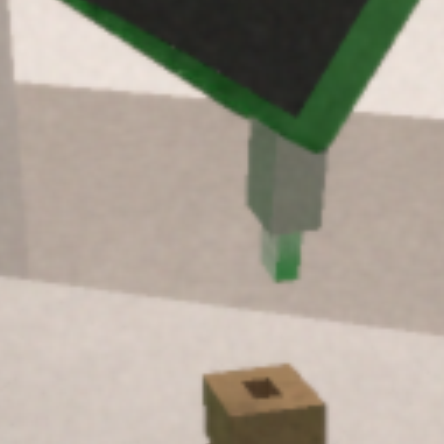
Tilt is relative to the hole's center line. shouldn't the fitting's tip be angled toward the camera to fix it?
yes
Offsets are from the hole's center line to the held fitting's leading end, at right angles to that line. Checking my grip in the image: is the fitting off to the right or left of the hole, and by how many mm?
Right, 2 mm
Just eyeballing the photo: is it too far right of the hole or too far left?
It's too far right.
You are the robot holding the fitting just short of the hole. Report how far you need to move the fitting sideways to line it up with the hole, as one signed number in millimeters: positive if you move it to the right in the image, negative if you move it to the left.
-2 mm
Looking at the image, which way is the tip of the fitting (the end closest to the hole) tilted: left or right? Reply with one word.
left
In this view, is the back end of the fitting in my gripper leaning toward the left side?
No
